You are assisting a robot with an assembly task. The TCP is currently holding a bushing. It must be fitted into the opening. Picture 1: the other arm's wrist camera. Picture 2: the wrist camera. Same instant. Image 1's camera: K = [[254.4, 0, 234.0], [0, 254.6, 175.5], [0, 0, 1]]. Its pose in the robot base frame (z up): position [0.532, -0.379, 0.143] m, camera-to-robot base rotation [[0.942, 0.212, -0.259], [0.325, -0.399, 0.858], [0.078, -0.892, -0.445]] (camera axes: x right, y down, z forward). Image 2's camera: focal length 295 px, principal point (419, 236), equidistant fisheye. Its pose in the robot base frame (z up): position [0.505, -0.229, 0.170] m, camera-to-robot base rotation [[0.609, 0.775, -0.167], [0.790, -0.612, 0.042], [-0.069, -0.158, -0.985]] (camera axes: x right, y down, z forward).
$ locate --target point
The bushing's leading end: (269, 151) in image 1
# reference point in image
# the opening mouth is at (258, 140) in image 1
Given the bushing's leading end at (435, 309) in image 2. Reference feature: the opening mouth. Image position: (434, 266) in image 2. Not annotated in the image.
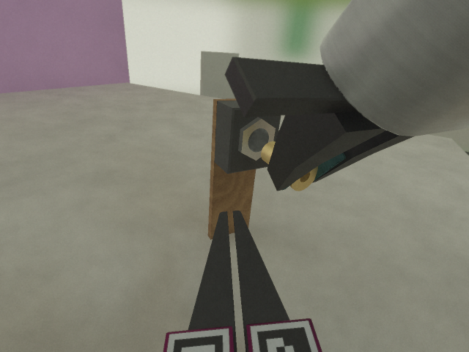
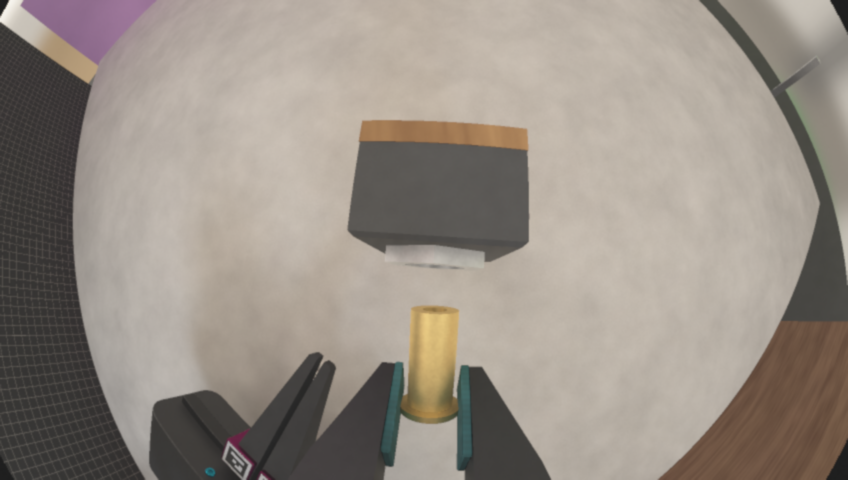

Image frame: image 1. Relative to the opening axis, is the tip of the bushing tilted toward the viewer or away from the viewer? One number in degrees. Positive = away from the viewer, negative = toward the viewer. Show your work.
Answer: If it were straight, the bushing would be seen about 43° from end-on
It's seen about 47° from end-on
Its back end leans 47 - 43 = 4° away from the viewer, so its tip points toward the viewer
So: -4

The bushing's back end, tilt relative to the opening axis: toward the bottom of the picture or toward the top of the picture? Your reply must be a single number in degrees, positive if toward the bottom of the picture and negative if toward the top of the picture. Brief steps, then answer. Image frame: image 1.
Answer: Tip at (269, 151)
30 mm back along its center line: (304, 176)
If it were straight, that would be at (304, 171)
The difference has a component of 3.8 px toward the bottom of the picture
At about 1.97 px/mm, that's 3.8 / 1.97 = 1.9 mm
Its back end leans asin(1.9 / 30) = 4° that way, so its tip points toward the top of the picture
So: +4

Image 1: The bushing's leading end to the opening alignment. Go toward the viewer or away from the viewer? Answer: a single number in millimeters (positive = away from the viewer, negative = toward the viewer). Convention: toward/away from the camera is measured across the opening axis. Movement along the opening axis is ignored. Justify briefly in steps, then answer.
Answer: Image 1: tip at (269, 151), opening at (258, 140)
Image 2: tip at (435, 309), opening at (434, 266)
Let g be the gap along the axis, d the offset away from image 1's camera, and s the offset downward in image 1
s ≈ 2.3 mm
In image 1 it looks 9.1 mm out along the axis: 0.64 g + 0.77 d - 0.01 s = 9.1
In image 2 it looks 11.6 mm out along the axis: 1.0 g + 0.03 d + 0.05 s = 11.6
Solving: g = 11.4 mm, d = 2.4 mm
So: -2.4

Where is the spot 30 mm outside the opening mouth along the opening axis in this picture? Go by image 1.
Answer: (289, 158)

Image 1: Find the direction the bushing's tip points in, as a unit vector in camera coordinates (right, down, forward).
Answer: [-0.50, -0.50, 0.71]

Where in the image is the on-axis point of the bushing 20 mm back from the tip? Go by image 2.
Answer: (431, 377)

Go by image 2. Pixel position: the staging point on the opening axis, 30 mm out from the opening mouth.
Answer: (425, 377)

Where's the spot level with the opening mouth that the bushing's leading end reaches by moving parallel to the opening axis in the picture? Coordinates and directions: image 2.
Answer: (438, 267)

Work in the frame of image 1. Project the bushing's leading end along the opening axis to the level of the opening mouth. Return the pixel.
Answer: (259, 145)

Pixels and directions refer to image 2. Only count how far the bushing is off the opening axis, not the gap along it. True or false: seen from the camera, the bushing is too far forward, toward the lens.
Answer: False

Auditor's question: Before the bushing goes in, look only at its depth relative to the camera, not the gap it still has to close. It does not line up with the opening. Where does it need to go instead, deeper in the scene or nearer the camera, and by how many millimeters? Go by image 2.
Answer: Nearer the camera, 3.2 mm
